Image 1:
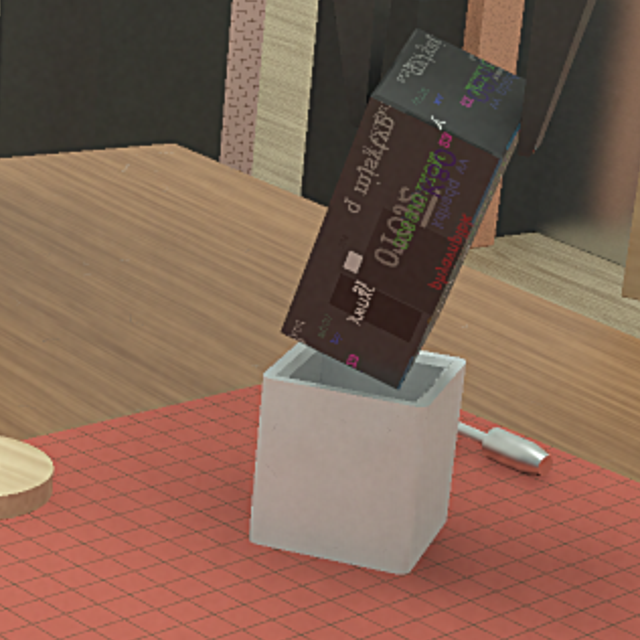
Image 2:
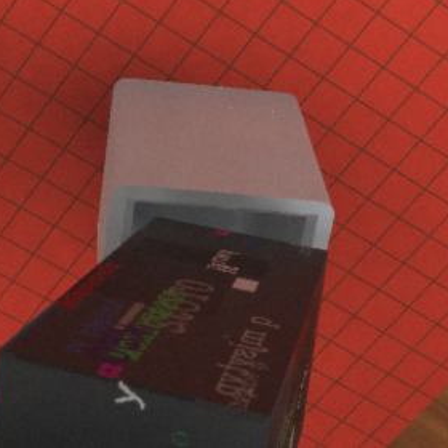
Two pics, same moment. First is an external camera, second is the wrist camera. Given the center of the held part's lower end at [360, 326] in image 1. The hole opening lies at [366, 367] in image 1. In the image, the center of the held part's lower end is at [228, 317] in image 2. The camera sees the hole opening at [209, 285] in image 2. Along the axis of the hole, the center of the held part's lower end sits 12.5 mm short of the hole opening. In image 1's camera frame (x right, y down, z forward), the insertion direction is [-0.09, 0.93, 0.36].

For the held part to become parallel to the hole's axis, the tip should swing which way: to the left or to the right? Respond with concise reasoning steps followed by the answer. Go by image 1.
Tip at [360, 326]
50 mm back along its center line: [415, 195]
If it were straight, that would be at [378, 154]
The difference has a component of 40.5 px to the right
At about 3.66 px/mm, that's 40.5 / 3.66 = 11.1 mm
Its rear end leans asin(11.1 / 50) = 13° that way, so its tip points to the left
Answer: Right
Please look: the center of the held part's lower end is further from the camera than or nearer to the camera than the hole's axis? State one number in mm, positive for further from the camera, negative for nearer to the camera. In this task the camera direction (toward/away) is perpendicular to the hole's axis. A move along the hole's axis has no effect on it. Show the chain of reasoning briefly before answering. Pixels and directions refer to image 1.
Image 1: tip at [360, 326], hole at [366, 367]
Image 2: tip at [228, 317], hole at [209, 285]
Let g be the gap along the axis, d the offset away from image 1's camera, and s the offset to the right in image 1
s ≈ -3.1 mm
In image 1 it looks 11.6 mm out along the axis: 0.95 g + 0.32 d = 11.6
In image 2 it looks 7.0 mm out along the axis: 0.62 g + 0.79 d + 0.01 s = 7.0
Solving: g = 12.5 mm, d = -0.9 mm
Answer: -0.9
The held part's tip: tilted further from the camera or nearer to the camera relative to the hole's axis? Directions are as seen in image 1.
Further
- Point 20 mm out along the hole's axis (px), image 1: [373, 301]
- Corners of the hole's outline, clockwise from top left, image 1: [284, 374], [323, 338], [446, 361], [412, 399]
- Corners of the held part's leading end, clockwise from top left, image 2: [159, 220], [323, 252], [299, 418], [137, 379]
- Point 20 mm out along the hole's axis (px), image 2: [217, 347]
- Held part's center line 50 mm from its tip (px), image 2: [173, 411]
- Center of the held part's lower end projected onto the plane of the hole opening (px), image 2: [223, 280]
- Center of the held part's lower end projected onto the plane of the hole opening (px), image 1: [355, 367]
